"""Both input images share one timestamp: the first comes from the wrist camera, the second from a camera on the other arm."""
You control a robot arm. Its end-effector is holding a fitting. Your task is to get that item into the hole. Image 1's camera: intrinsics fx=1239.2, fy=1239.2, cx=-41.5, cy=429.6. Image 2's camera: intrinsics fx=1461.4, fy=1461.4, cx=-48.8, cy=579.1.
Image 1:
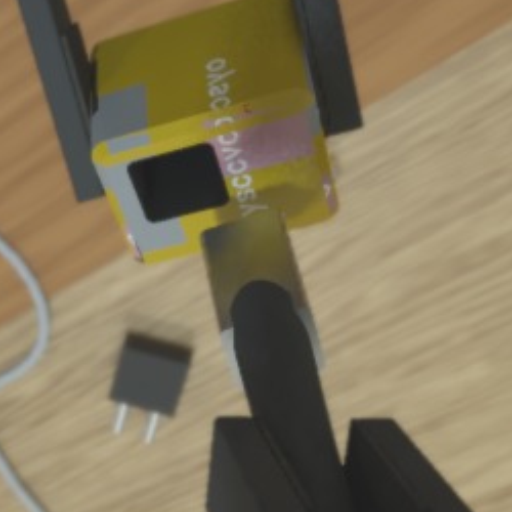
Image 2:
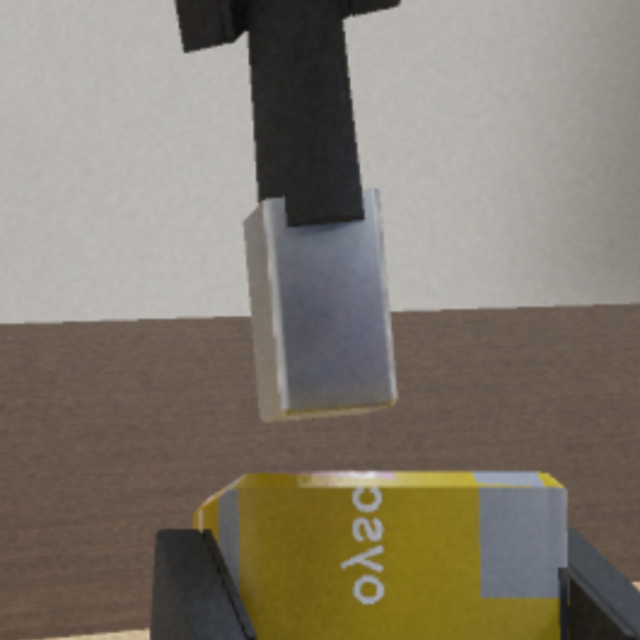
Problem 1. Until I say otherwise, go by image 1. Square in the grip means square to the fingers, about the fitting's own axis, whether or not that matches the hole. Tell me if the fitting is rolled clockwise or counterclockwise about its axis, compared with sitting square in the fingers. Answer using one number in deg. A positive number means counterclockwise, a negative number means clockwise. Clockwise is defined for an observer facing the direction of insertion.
23
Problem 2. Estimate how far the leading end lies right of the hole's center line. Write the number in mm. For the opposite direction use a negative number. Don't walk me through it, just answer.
8.6
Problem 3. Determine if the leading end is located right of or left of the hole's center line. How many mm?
8.6 mm right
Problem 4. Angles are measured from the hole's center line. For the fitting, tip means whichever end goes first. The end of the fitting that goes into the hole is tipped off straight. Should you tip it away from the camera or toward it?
toward
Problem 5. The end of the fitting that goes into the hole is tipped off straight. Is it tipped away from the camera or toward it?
away
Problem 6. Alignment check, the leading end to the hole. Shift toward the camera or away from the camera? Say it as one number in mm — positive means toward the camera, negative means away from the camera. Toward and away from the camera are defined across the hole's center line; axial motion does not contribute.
6.4
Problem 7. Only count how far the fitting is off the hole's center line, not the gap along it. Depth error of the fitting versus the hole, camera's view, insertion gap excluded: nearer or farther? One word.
farther
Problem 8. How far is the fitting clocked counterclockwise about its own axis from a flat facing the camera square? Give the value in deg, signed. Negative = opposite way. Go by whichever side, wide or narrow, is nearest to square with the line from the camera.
2
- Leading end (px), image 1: (247, 249)
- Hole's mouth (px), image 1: (178, 184)
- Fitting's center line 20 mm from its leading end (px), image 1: (271, 344)
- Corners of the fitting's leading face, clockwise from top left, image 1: (199, 231), (278, 206), (294, 266), (217, 289)
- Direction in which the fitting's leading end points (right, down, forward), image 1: [0.01, -0.72, 0.70]
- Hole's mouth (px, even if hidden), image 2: (424, 484)
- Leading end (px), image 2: (326, 414)
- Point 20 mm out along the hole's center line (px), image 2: (420, 281)
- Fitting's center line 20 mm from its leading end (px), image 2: (310, 219)
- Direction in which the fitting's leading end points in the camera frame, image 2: [0.09, 0.99, 0.04]
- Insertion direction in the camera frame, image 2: [0.00, 1.00, -0.06]
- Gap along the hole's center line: 8.2 mm
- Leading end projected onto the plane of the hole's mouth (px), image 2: (328, 493)
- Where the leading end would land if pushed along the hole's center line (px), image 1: (242, 208)
